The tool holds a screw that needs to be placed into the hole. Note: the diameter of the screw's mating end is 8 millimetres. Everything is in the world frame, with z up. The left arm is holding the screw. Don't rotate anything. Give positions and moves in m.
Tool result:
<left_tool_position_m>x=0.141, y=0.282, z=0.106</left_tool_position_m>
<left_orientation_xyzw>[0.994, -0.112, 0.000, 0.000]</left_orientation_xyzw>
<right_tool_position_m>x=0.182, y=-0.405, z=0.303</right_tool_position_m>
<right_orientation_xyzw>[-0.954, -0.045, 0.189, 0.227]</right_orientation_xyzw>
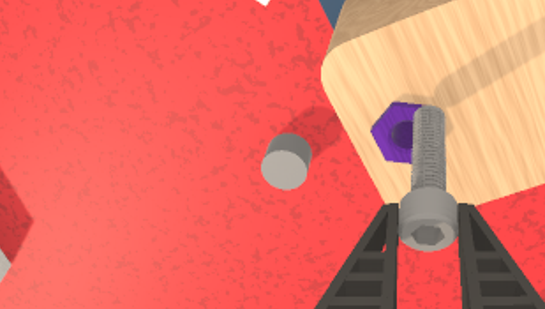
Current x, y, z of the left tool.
x=0.141, y=0.282, z=0.106

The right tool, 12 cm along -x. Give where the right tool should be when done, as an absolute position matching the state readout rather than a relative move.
x=0.062, y=-0.405, z=0.303

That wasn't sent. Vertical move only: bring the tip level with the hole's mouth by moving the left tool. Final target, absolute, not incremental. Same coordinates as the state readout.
x=0.141, y=0.282, z=0.104
